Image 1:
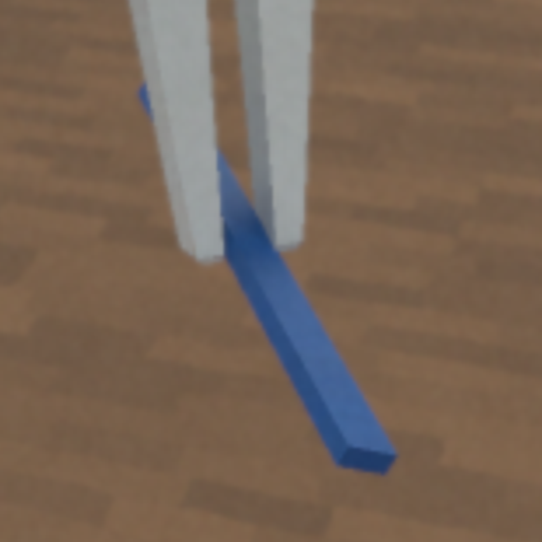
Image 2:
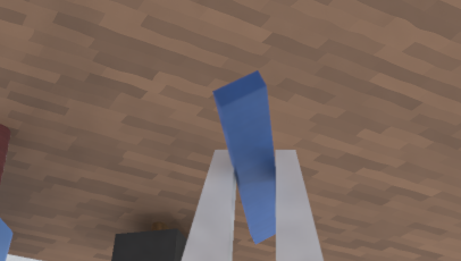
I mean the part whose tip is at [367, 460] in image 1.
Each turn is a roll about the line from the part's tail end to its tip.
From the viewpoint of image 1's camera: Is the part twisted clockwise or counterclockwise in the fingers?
clockwise
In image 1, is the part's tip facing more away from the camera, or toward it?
toward
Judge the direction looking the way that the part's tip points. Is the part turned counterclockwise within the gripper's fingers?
yes
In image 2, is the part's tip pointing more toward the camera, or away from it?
away
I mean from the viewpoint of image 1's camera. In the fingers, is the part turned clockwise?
yes
